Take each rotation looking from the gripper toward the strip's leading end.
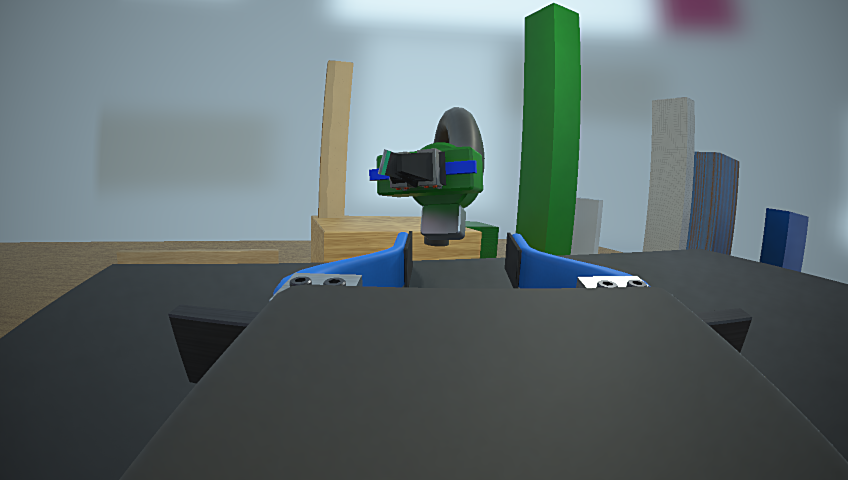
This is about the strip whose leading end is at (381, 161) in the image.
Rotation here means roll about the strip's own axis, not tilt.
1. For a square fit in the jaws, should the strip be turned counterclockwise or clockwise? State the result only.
clockwise
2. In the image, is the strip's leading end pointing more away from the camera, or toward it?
toward
